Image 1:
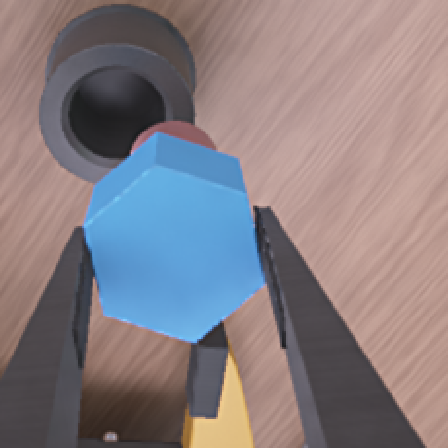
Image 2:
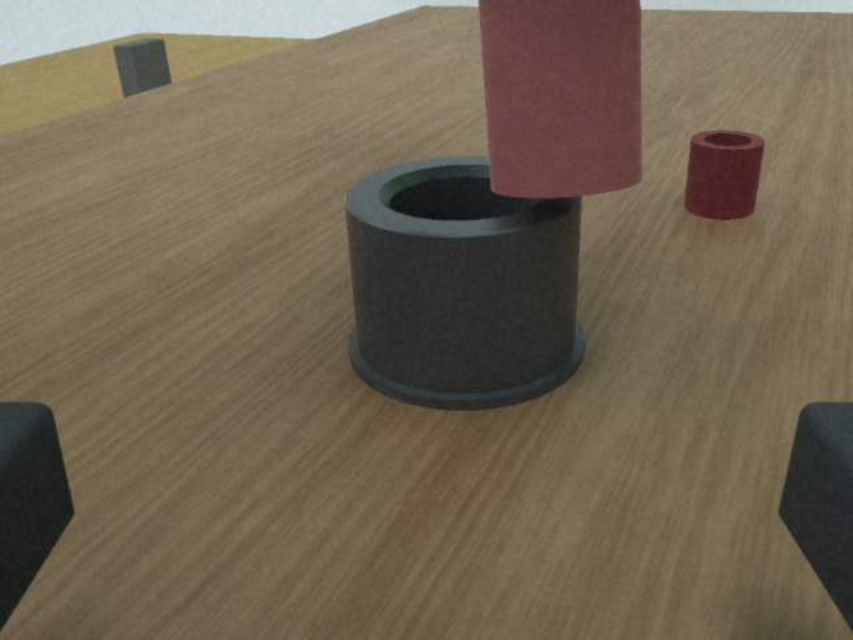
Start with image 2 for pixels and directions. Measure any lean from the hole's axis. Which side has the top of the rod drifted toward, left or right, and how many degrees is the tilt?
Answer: Left, 4°
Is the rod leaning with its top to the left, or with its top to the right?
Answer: Top to the left
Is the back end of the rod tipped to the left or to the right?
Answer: left
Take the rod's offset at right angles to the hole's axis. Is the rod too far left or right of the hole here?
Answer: right
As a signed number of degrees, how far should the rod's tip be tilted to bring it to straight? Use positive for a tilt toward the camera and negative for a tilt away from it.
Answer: -9°
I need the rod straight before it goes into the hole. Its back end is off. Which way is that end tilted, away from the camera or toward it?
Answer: Away from the camera.
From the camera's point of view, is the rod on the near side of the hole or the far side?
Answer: The near side.
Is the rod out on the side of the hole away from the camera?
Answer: No
